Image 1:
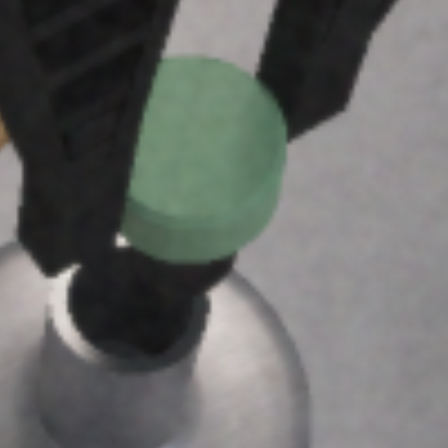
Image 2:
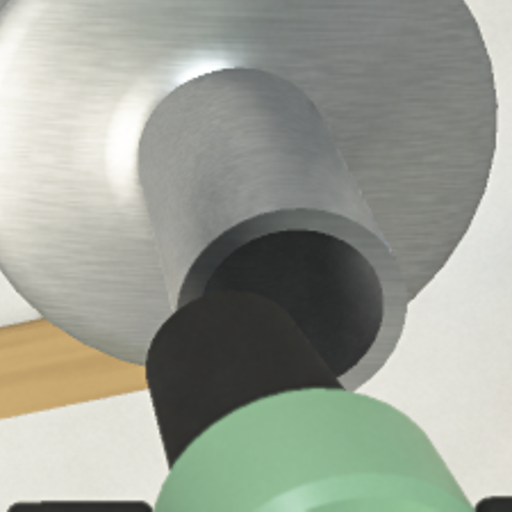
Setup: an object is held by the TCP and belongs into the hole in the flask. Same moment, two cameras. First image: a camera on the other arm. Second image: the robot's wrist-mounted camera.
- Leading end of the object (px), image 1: (182, 246)
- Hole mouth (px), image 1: (129, 300)
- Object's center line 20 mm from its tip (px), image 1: (187, 176)
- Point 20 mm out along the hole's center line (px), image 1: (146, 226)
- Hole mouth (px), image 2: (291, 312)
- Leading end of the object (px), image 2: (224, 361)
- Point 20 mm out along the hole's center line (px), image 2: (344, 454)
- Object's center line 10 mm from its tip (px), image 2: (259, 435)
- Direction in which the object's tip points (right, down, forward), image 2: [-0.11, -0.33, 0.94]
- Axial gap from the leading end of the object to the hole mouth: 7.5 mm
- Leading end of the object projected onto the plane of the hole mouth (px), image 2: (210, 312)
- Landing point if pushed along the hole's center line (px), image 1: (175, 274)

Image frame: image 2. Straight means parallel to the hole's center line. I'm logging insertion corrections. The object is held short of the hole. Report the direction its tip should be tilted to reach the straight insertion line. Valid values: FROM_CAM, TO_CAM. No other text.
FROM_CAM

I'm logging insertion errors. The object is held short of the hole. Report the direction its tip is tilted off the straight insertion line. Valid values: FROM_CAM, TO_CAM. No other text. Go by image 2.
TO_CAM

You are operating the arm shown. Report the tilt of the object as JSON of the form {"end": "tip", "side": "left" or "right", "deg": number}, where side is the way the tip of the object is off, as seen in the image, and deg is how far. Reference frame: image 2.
{"end": "tip", "side": "left", "deg": 6}

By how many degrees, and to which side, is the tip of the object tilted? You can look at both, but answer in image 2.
6° to the left

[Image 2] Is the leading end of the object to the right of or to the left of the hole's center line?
Left

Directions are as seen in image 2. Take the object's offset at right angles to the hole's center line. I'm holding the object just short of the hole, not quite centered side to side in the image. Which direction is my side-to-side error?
Leftward.

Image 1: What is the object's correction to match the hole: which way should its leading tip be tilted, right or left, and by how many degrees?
Left, 4 degrees

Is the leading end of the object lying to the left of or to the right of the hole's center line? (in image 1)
Right

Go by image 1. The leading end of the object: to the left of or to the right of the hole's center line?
Right
